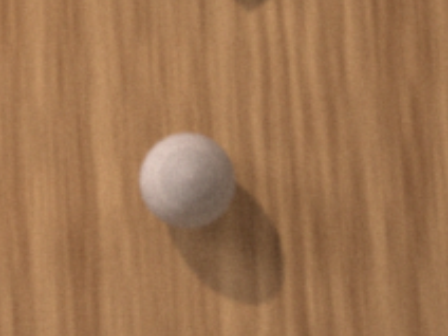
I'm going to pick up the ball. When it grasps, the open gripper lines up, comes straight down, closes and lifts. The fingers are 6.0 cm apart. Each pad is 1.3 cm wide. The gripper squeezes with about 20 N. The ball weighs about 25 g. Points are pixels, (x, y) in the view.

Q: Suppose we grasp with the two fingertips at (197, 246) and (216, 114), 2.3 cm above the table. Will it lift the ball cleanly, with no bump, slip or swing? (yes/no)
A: yes
